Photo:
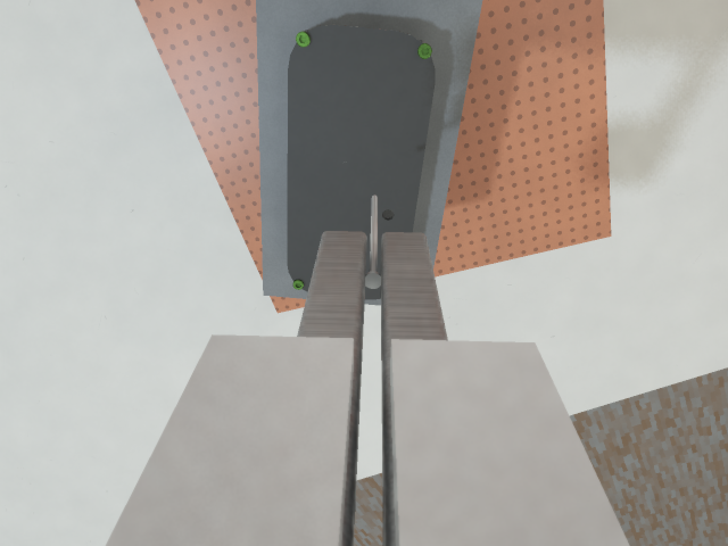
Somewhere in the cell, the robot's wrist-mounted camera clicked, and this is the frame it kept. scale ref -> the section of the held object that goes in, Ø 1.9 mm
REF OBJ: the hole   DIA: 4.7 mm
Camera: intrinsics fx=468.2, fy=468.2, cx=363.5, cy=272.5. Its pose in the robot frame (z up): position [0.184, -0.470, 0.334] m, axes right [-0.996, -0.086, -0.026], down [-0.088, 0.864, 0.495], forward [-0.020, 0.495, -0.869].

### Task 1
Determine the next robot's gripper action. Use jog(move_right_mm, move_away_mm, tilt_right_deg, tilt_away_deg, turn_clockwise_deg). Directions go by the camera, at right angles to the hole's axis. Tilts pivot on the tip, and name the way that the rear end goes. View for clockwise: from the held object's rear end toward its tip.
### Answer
jog(4.9, 22.4, 0, 0, 0)

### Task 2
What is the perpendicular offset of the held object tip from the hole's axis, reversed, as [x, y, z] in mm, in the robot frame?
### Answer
[-7.7, 21.7, 0.0]

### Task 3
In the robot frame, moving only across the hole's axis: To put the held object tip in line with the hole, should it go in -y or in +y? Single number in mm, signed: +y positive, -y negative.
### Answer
21.7

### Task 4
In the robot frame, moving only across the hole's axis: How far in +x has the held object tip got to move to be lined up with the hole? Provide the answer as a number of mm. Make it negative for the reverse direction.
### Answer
-7.7

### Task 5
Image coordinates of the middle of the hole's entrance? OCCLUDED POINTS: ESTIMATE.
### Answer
[388, 215]

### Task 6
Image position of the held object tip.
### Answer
[374, 195]

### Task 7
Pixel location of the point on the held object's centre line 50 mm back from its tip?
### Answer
[373, 266]

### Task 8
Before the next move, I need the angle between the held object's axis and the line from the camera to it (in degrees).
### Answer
20°

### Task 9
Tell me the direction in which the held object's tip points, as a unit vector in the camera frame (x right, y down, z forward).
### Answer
[0.03, -0.49, 0.87]

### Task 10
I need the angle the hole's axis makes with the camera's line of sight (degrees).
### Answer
23°

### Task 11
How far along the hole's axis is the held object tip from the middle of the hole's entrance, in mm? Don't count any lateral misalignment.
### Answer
36.1 mm

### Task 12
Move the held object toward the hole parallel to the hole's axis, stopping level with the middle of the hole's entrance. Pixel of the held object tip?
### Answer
[375, 163]

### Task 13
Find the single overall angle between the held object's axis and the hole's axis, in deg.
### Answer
0°
